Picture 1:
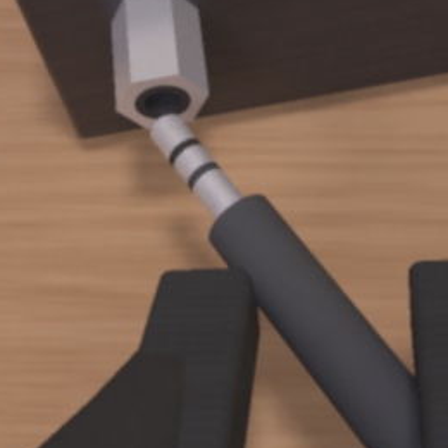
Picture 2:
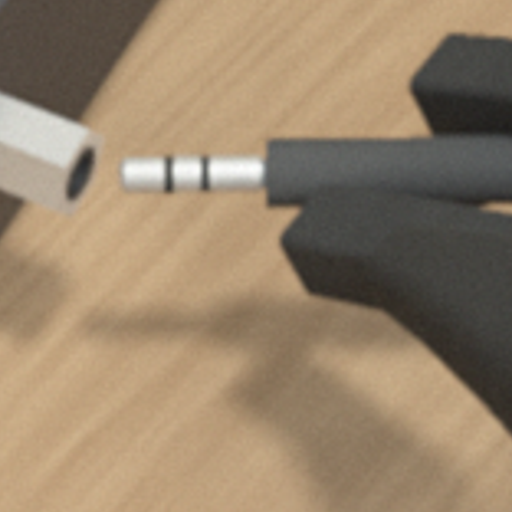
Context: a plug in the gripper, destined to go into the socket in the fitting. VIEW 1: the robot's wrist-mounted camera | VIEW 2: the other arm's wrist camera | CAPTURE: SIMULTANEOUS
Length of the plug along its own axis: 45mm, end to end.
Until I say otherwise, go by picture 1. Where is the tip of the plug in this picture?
[162, 124]
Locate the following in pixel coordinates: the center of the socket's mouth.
[162, 102]
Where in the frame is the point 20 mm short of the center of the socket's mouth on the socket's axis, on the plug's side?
[179, 272]
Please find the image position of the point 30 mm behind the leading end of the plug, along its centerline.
[341, 350]
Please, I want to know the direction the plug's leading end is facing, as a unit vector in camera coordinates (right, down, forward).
[-0.59, -0.61, 0.54]
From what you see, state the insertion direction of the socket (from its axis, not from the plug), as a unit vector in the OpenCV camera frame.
[-0.16, -0.77, 0.62]
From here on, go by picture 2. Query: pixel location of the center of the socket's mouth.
[80, 173]
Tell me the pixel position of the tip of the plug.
[120, 175]
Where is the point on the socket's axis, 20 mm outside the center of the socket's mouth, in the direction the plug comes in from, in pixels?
[264, 248]
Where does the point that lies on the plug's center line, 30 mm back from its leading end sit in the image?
[432, 171]
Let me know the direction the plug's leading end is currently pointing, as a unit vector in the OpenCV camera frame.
[-1.00, 0.01, 0.01]
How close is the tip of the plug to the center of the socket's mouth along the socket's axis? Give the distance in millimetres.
5 mm
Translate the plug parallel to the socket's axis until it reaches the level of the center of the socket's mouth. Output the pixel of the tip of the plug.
[78, 158]
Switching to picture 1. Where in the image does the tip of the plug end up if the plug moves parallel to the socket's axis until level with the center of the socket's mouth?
[159, 88]
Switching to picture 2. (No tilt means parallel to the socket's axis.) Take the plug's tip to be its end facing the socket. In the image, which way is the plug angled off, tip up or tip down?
Tip down
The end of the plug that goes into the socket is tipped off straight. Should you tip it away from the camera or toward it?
away
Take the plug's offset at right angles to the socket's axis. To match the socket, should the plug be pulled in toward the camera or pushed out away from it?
Pushed out
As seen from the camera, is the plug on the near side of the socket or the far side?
near
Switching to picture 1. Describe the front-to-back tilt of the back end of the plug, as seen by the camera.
Leaning toward the camera
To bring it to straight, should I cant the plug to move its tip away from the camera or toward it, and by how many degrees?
Tip toward the camera, 4°
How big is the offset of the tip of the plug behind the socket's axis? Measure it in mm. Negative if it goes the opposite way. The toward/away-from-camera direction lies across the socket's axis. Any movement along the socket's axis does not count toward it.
-2
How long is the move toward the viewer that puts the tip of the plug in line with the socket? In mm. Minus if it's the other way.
-2
